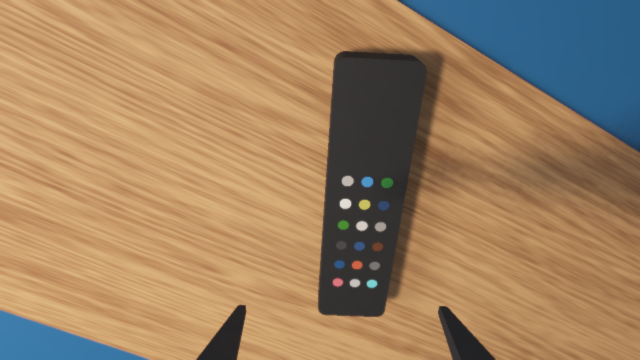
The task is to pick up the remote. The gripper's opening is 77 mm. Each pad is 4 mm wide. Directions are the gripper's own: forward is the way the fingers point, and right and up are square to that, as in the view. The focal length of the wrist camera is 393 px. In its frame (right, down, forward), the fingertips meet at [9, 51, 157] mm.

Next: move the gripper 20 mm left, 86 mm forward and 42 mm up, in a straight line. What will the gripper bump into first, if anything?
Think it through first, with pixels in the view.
Path of the gripper's tip: [342, 308] to [300, 133]
Height above the table: 114 mm to 29 mm
Nothing is in the way.
Answer: Nothing
